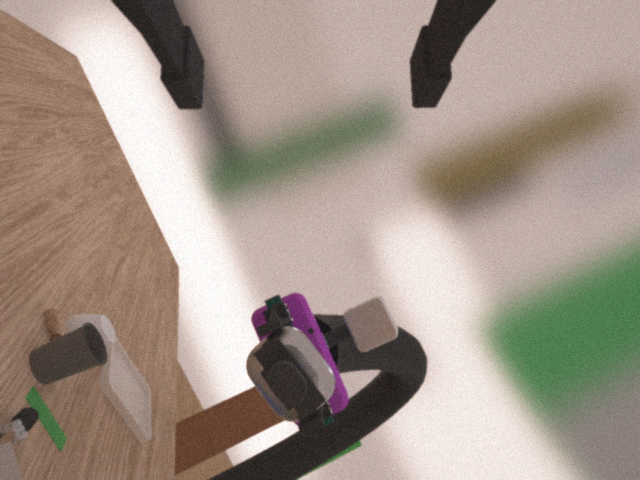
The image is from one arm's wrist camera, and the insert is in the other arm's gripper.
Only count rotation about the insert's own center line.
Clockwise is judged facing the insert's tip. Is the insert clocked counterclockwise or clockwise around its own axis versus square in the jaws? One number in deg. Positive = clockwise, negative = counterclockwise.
-14
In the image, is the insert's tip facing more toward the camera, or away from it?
toward
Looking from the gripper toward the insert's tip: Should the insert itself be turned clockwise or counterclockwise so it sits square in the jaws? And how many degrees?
counterclockwise, 14 deg
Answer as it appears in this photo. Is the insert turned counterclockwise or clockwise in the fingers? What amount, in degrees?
counterclockwise, 14 deg
